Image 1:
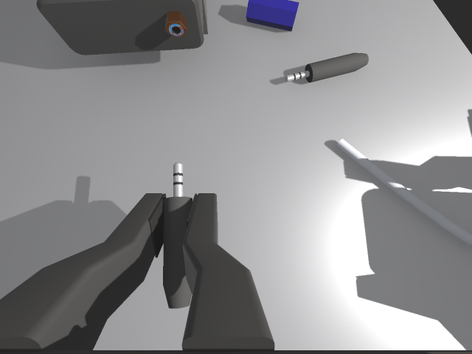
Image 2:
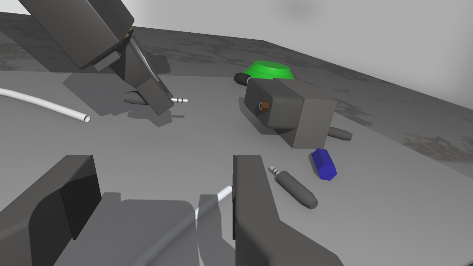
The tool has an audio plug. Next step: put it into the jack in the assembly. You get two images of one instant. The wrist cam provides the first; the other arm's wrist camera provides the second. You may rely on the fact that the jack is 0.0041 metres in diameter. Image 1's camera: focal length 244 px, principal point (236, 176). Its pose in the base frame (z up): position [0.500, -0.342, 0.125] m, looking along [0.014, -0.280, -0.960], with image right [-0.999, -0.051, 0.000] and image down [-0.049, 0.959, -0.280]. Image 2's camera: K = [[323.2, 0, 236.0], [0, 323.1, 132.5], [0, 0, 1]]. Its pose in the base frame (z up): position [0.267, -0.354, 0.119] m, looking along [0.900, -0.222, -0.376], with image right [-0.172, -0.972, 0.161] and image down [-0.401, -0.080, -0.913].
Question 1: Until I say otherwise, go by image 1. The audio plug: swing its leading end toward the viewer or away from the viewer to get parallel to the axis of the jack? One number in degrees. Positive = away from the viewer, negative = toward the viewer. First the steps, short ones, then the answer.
If it were straight, the audio plug would be seen about 70° from end-on
It's seen about 70° from end-on
Its back end leans 70 - 70 = 0°
Answer: 0
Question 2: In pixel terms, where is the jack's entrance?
(176, 30)
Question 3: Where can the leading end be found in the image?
(178, 163)
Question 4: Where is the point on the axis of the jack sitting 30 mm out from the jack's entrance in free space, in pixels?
(176, 85)
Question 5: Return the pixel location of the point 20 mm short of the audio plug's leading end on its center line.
(178, 215)
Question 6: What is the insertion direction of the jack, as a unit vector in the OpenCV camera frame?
[-0.07, -0.96, 0.28]
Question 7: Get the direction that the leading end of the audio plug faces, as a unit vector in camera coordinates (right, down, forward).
[-0.07, -0.96, 0.28]
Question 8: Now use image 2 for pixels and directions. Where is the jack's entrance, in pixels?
(260, 105)
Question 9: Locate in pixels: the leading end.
(187, 100)
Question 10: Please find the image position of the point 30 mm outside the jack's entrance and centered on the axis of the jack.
(228, 103)
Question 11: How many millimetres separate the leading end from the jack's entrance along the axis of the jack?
65.8 mm
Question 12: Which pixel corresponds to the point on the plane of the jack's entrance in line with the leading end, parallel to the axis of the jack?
(261, 105)
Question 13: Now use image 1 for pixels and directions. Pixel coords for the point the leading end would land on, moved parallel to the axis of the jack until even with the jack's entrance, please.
(176, 29)
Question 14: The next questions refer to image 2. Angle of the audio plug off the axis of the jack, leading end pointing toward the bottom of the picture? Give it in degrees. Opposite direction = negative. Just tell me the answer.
0
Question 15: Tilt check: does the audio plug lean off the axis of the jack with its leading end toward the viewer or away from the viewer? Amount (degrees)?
0°
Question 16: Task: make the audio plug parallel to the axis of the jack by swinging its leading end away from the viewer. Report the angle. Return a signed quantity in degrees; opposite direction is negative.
0
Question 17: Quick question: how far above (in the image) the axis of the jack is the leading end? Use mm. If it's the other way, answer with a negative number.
0.3
